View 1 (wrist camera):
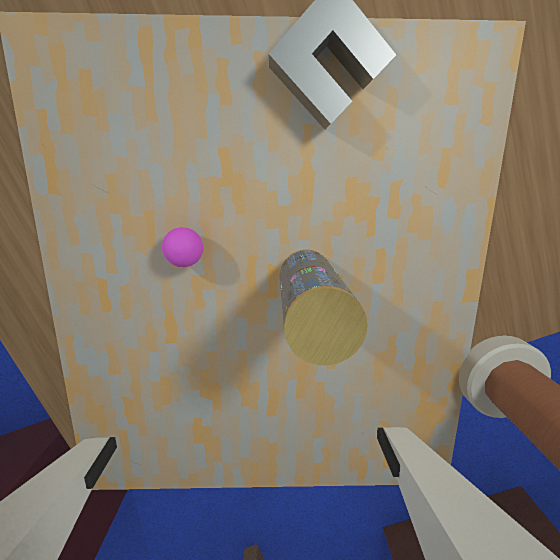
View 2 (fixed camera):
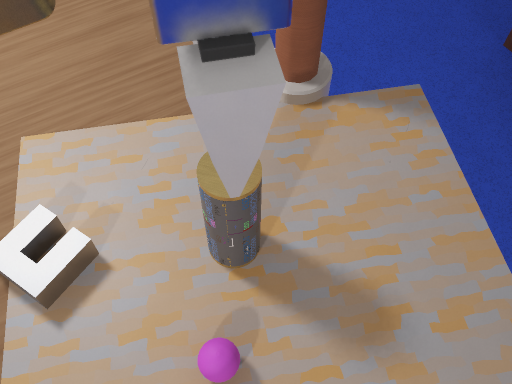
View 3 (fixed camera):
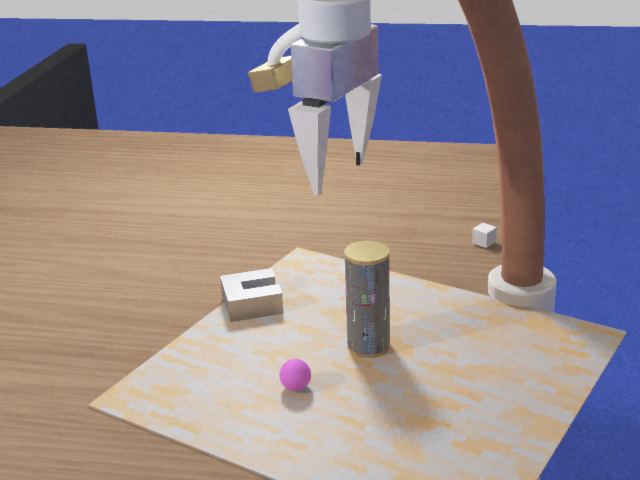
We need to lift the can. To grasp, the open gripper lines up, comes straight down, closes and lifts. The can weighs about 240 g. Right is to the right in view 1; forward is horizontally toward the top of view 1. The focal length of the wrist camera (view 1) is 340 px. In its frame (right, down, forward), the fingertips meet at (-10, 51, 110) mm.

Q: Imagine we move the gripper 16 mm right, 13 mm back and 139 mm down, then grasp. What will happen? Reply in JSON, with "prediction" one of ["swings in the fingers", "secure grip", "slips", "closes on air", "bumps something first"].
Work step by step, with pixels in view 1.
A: Open fingertips: (224, 317) and (339, 314)
Their height above the table: 102 mm
Way in: a finger hits the can at (350, 329).
Answer: {"prediction": "bumps something first"}

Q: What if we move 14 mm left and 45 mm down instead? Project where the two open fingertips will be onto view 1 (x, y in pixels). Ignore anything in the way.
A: (129, 368) and (316, 362)

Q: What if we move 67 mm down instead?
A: (174, 346) and (337, 341)

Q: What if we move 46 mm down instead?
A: (161, 368) and (346, 362)

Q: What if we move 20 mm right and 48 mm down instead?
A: (207, 365) and (389, 359)

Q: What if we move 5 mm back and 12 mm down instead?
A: (132, 430) and (366, 422)

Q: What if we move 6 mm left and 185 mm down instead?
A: (205, 283) and (305, 280)

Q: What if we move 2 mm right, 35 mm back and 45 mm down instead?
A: (172, 434) and (347, 428)
